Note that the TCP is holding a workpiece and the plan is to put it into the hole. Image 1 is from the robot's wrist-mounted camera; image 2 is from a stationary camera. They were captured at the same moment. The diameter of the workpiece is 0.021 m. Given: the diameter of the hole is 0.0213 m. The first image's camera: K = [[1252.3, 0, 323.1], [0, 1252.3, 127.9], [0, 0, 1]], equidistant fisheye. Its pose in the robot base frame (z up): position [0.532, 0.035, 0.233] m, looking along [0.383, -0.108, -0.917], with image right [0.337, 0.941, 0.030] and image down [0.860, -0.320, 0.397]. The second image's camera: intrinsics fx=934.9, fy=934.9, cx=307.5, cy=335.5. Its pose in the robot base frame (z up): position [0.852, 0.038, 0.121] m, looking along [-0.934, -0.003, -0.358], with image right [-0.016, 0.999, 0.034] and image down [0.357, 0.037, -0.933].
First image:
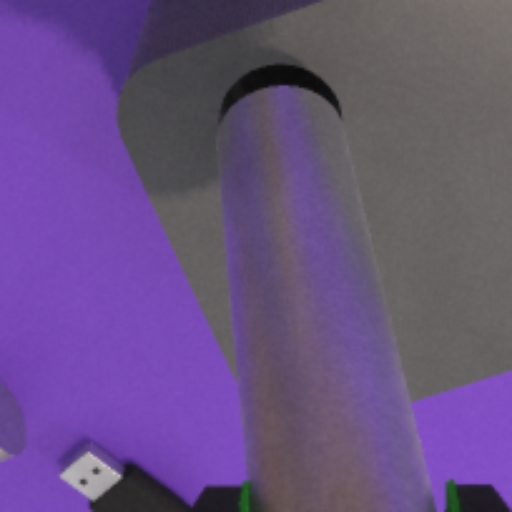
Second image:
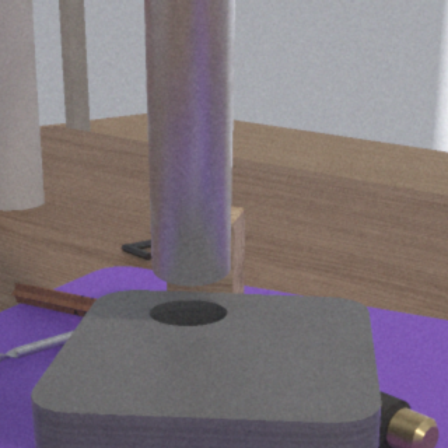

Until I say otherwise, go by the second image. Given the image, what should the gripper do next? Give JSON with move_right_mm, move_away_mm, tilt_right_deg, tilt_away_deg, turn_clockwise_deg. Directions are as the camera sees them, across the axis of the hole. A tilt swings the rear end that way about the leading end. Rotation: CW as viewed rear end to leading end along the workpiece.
{"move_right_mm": -0.9, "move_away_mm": -1.6, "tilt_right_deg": 0, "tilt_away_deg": 11, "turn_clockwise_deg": 0}
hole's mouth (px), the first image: (280, 122)
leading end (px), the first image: (280, 141)
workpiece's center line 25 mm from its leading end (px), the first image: (295, 234)
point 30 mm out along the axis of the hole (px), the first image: (280, 200)
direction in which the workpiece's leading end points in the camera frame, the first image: [-0.12, -0.54, 0.84]
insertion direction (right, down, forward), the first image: [-0.03, -0.40, 0.92]
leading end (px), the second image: (191, 267)
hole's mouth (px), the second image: (188, 312)
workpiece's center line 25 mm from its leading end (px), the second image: (190, 180)
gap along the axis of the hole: 12.3 mm
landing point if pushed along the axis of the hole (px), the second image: (191, 310)
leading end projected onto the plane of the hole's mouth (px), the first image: (280, 112)
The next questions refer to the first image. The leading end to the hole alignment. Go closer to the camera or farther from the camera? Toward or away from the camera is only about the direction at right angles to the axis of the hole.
farther
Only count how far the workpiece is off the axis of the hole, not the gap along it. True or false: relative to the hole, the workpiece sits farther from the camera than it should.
False
